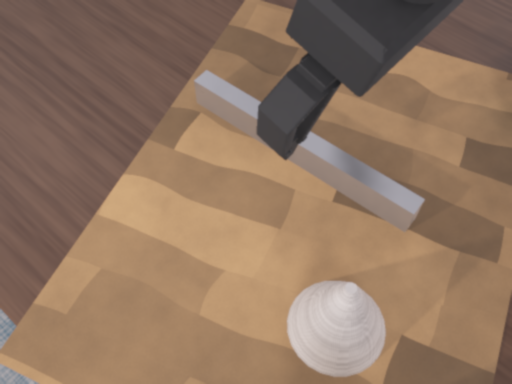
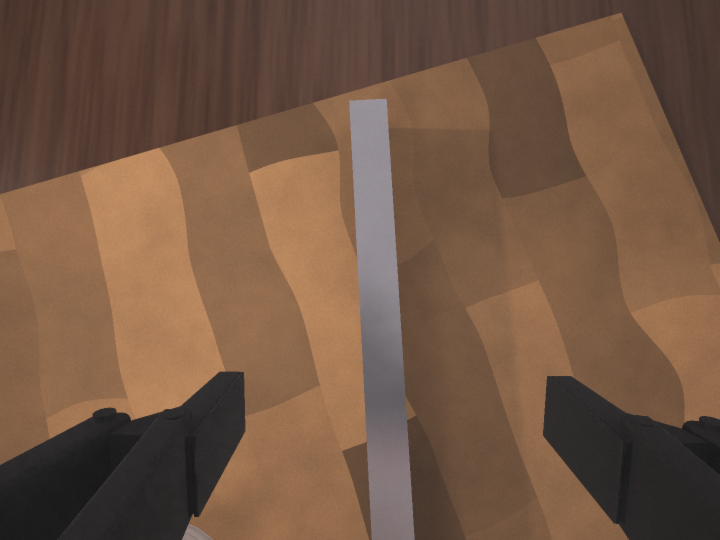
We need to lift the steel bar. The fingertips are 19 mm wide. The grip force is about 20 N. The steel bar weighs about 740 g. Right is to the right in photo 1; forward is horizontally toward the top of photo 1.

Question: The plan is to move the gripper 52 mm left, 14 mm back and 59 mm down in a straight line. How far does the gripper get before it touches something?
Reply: About 70 mm
